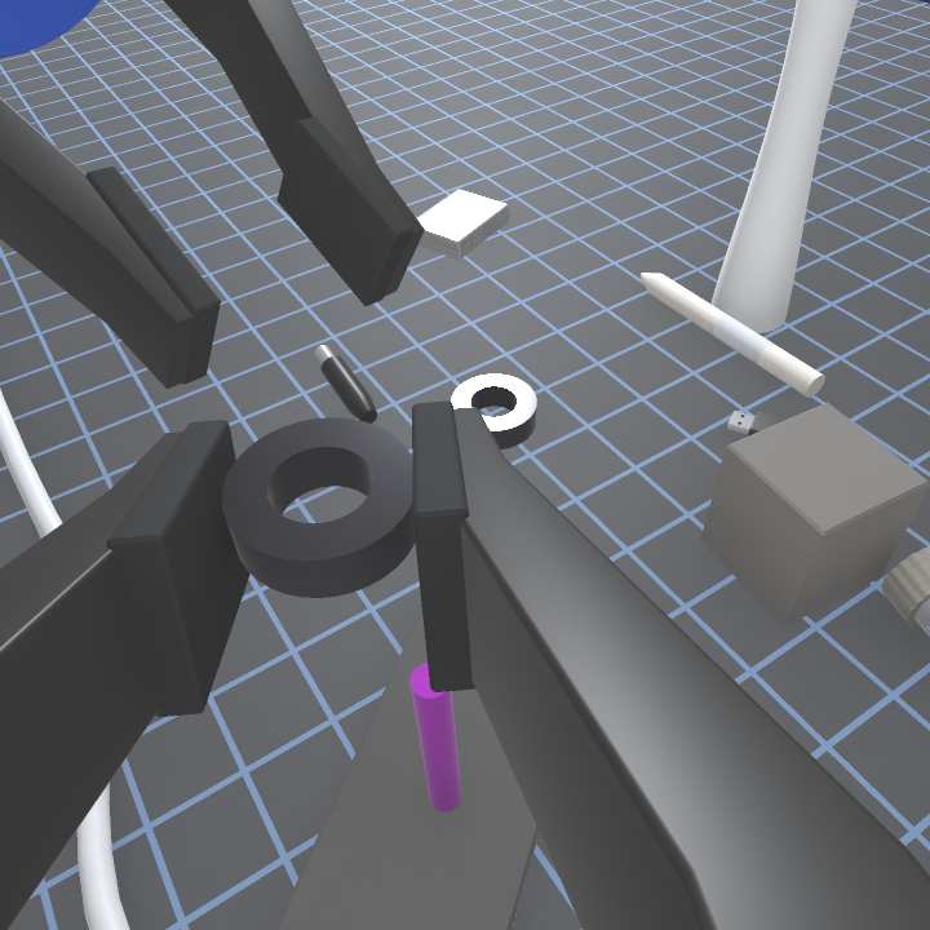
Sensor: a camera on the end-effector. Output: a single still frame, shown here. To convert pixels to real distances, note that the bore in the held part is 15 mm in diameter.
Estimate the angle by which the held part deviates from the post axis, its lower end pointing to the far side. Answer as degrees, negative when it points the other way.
0
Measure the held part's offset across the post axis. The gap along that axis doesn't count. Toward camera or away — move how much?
9 mm toward the camera.
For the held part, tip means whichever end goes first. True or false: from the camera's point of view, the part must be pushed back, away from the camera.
False
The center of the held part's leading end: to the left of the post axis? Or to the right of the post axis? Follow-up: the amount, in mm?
Left, 11 mm
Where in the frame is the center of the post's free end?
(430, 680)
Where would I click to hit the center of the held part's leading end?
(328, 522)
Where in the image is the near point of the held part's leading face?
(339, 596)
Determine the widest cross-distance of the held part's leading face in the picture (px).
187 px
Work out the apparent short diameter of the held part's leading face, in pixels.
138 px
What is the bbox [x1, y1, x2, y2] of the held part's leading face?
[236, 457, 420, 599]
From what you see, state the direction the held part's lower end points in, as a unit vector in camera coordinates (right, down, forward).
[0.03, 0.69, 0.72]
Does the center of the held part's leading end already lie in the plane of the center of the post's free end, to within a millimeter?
No
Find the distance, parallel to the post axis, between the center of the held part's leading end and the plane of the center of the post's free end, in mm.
36 mm
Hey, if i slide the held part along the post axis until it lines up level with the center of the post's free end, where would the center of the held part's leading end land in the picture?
(359, 650)
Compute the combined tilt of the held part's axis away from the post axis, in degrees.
1 deg
